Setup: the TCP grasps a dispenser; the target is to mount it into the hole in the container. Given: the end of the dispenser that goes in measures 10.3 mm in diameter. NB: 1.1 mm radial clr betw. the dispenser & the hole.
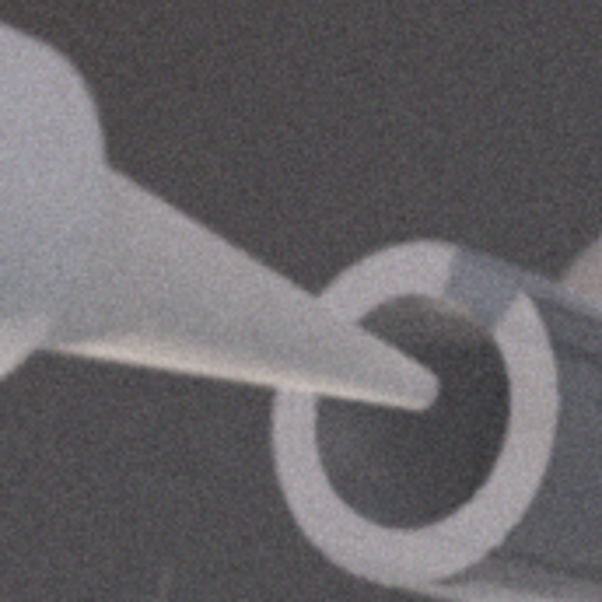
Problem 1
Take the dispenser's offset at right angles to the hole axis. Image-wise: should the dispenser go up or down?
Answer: Down
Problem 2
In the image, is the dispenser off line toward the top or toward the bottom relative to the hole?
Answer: Toward the top
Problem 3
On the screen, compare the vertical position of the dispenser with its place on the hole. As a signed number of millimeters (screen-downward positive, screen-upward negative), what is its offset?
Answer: -1.2 mm
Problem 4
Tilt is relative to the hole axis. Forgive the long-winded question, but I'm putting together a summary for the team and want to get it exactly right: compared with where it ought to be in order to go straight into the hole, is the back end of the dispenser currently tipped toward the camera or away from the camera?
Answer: Away
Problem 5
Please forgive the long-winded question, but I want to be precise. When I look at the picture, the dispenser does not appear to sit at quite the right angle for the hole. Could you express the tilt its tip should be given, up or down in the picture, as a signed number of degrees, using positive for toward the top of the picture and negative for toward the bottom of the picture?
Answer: +2°
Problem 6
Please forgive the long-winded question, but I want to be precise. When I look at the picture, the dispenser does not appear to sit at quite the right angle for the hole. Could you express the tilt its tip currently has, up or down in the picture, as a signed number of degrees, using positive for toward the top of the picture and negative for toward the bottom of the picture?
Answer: -2°
